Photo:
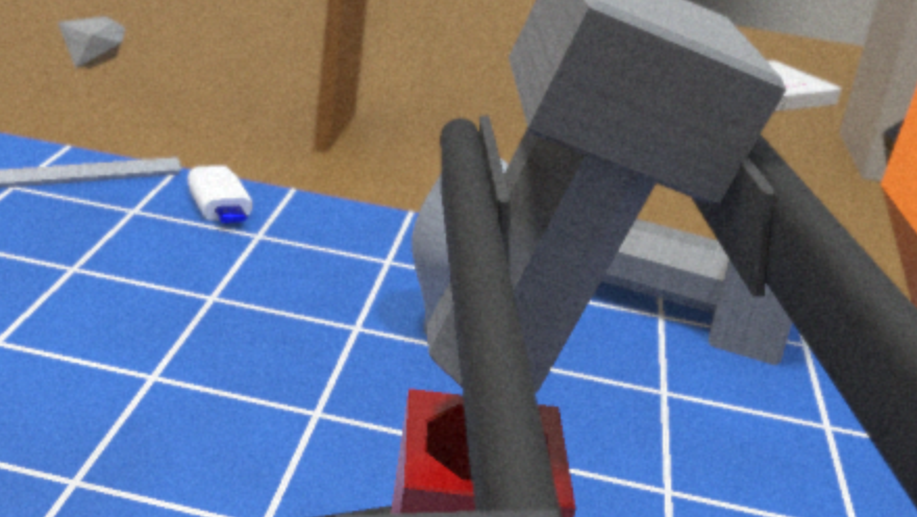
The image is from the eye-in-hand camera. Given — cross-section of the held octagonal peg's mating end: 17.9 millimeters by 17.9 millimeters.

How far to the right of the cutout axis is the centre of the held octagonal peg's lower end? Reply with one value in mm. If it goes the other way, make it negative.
-3
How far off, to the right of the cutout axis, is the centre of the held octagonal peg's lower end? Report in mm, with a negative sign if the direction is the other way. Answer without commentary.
-3
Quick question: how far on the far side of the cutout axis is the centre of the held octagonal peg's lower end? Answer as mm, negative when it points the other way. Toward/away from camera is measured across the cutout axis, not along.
5
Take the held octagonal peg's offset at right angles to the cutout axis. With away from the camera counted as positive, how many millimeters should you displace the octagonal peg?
-5 mm
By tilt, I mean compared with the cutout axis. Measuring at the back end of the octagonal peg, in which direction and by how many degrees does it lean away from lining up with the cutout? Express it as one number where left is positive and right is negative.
-16°
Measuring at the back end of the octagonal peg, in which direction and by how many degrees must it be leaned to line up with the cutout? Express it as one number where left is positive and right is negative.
+16°
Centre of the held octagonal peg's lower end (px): (478, 364)
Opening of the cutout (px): (487, 442)
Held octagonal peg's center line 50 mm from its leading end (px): (631, 79)
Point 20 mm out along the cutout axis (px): (507, 328)
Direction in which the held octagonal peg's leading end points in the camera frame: [-0.38, 0.84, 0.37]
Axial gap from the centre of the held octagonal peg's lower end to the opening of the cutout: 10 mm
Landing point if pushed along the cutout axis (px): (469, 420)
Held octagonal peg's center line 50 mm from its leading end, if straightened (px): (531, 50)
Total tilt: 16°
